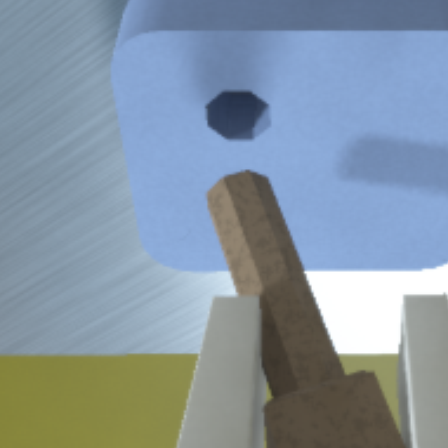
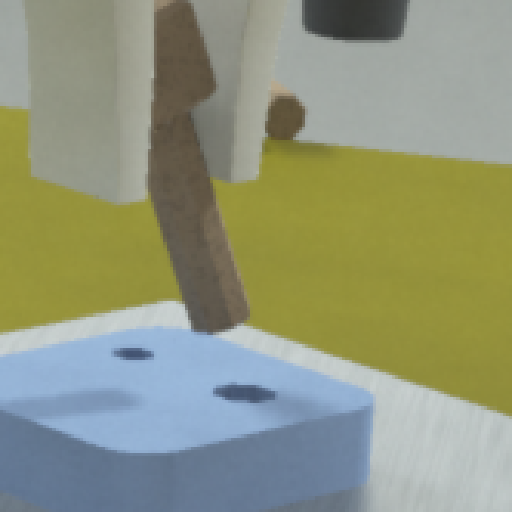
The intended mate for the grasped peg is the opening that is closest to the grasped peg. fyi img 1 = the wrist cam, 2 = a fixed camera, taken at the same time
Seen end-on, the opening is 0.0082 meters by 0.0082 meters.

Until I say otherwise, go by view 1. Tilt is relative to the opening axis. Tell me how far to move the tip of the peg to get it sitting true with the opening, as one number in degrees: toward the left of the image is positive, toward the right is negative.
-20°
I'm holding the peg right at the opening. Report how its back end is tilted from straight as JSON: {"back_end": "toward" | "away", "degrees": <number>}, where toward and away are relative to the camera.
{"back_end": "away", "degrees": 7}
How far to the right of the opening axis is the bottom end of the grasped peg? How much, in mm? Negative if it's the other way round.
0.6
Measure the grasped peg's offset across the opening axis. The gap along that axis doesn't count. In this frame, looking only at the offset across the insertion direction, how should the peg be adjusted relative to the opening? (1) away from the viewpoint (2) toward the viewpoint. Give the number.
2
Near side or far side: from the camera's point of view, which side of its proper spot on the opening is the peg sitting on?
Far side
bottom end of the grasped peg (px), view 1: (237, 190)
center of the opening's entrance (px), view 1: (238, 115)
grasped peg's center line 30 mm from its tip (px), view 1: (314, 402)
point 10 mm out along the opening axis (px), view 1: (233, 169)
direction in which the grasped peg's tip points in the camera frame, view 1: [-0.33, -0.75, 0.58]
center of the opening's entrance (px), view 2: (244, 393)
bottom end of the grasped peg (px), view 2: (222, 321)
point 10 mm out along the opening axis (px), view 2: (249, 320)
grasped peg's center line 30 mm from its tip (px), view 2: (157, 114)
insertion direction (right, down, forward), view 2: [-0.08, 0.94, 0.32]
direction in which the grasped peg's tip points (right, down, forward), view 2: [0.25, 0.86, 0.44]
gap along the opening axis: 8.6 mm
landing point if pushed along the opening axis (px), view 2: (217, 384)
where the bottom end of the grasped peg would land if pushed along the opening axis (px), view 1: (240, 144)
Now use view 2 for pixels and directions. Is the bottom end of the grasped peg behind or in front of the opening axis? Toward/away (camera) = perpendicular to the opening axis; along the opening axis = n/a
behind
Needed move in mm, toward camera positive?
3.4 mm
